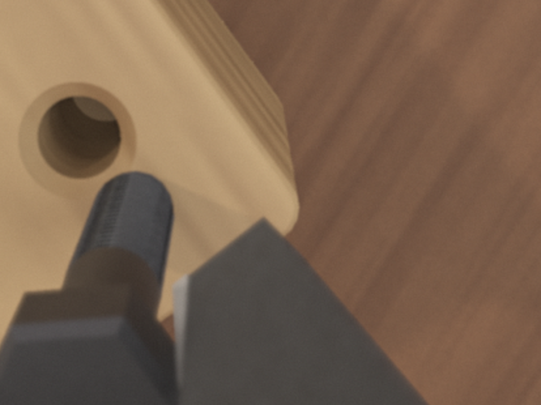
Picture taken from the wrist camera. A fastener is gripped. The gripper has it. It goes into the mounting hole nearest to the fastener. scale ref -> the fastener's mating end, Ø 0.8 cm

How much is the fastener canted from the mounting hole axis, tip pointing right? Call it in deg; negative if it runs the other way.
0

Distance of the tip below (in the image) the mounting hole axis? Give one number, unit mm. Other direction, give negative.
7
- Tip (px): (134, 210)
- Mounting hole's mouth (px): (77, 141)
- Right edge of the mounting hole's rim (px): (119, 141)
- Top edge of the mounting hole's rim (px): (77, 98)

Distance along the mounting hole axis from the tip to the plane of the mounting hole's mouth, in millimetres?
Unclear when looking along the axis: probably 0 to 10 mm. A look from the side would help.
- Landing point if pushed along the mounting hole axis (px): (134, 209)
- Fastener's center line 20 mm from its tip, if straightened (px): (117, 273)
